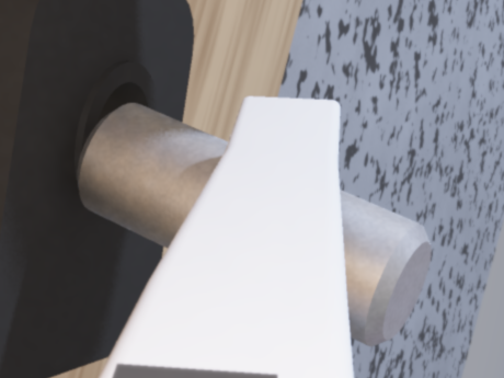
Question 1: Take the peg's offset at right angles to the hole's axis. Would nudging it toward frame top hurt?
No
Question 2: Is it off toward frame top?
No
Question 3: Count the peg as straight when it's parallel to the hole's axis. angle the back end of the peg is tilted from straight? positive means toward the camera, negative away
+2°
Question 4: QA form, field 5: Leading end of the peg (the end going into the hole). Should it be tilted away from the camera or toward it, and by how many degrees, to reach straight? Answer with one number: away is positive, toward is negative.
-2°
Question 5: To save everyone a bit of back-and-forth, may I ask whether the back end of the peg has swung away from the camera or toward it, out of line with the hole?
Toward
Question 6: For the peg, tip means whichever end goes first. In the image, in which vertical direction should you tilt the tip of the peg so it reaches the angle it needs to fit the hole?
Down
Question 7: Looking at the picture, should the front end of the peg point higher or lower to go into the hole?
lower
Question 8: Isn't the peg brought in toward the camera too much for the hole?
Yes
